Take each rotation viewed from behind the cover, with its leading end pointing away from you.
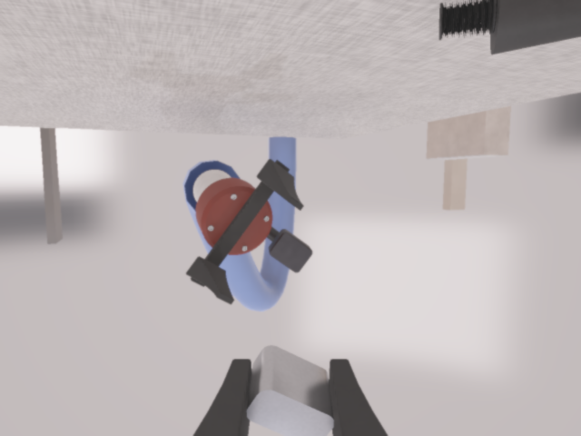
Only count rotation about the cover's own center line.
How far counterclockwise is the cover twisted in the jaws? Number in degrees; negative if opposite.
-30
